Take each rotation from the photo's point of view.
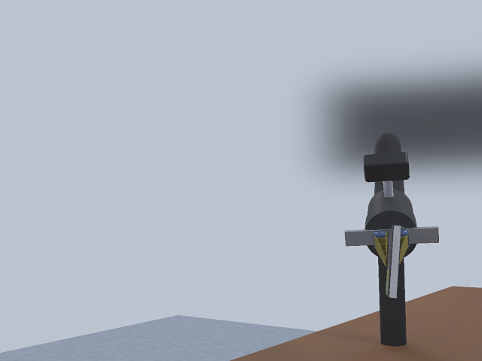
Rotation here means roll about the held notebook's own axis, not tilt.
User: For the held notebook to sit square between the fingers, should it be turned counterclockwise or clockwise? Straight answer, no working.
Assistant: Counterclockwise
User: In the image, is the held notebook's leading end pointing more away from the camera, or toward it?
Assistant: Toward
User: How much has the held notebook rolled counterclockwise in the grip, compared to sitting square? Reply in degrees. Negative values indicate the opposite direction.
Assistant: -7
